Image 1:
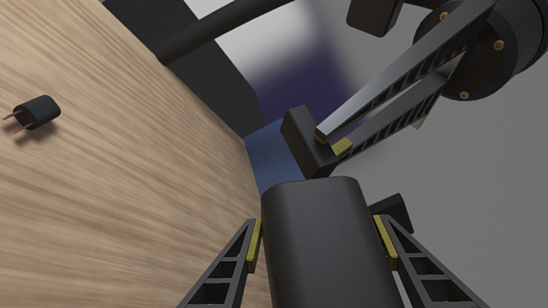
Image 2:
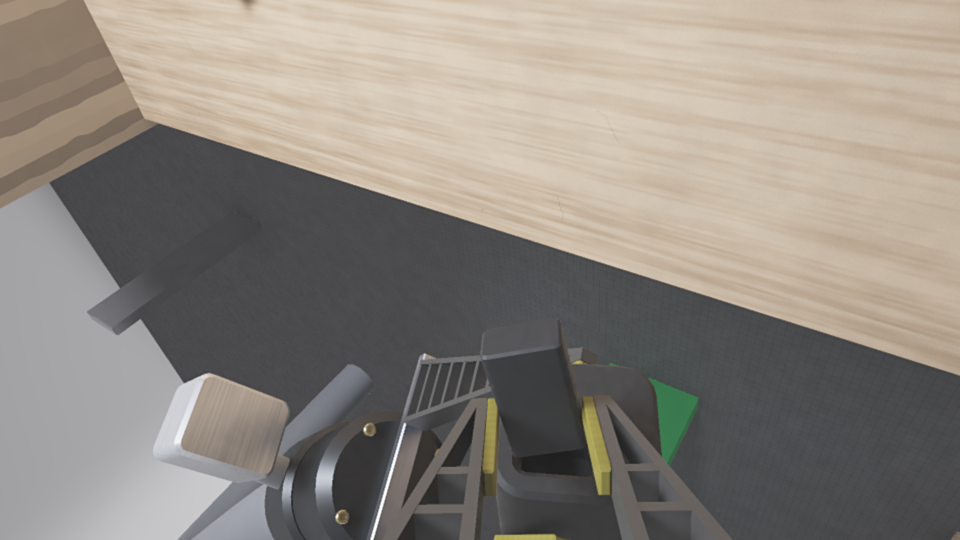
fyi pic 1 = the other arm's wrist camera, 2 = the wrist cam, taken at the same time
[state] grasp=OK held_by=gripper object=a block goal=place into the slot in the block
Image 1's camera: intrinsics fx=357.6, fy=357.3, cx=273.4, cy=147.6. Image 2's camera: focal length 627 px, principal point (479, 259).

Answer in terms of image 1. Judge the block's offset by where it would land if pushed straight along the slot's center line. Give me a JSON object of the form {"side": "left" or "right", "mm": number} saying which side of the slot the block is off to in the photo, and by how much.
{"side": "right", "mm": 3}
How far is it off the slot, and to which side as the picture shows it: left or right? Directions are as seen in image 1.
3 mm to the right
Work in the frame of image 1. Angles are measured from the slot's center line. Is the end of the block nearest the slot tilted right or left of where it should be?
right
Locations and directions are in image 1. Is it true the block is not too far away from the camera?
Yes
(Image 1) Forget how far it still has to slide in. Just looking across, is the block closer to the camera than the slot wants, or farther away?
closer
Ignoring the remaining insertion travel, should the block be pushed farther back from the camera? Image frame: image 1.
Yes.
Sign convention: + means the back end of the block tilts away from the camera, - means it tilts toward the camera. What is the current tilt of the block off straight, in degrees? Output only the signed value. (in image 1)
-17
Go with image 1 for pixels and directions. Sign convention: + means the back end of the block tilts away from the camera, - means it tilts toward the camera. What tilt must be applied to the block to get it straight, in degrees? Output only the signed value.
+17
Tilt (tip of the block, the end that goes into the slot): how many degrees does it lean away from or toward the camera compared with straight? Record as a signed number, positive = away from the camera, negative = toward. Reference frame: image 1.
17°
